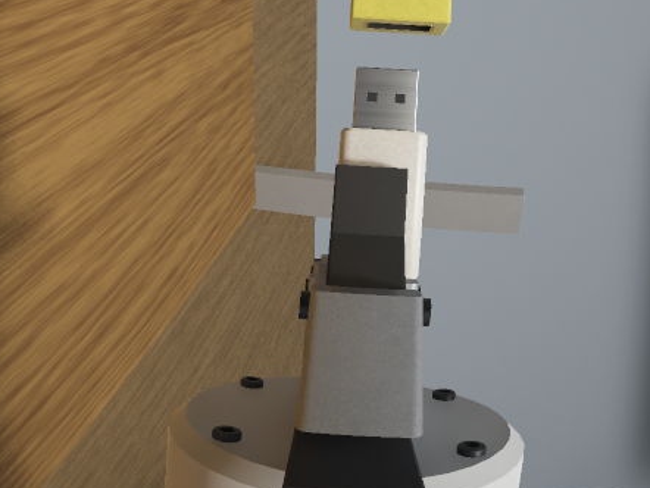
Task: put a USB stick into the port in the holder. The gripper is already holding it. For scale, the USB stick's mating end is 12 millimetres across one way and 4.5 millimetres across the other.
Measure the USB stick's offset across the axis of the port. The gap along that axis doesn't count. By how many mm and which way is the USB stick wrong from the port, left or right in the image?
1.8 mm left
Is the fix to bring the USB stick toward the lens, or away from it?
Toward the lens, 1.9 mm.
